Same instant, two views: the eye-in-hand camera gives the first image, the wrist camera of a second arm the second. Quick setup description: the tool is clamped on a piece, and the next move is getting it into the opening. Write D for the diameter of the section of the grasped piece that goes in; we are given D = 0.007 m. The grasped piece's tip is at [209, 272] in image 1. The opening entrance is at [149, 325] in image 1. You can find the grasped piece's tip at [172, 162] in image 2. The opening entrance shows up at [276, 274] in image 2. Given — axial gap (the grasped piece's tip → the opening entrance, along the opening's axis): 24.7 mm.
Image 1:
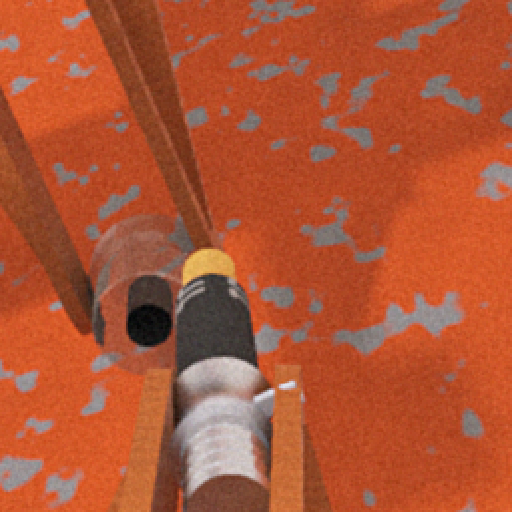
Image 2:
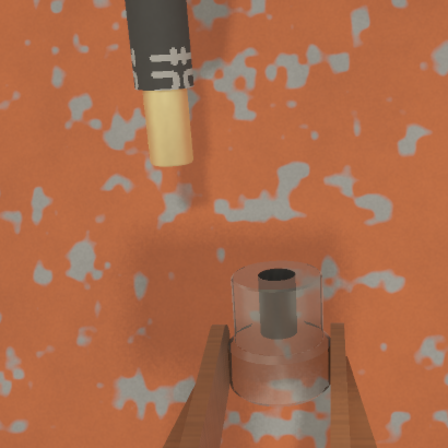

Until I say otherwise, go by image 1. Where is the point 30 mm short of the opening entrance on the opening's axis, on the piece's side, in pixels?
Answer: [145, 415]
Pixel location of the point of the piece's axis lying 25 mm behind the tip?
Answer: [216, 350]
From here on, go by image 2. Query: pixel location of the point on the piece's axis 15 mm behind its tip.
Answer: [162, 68]
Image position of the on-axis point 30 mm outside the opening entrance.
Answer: [270, 117]
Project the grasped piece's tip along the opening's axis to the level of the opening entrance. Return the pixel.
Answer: [184, 300]
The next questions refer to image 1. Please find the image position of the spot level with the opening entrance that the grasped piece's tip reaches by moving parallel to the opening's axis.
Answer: [205, 211]
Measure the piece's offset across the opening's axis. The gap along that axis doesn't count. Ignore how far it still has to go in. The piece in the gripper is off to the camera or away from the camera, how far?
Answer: To the camera, 18.6 mm.
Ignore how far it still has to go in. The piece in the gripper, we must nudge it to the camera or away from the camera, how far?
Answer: Away from the camera, 18.6 mm.
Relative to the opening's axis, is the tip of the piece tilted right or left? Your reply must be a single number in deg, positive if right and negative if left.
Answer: -1
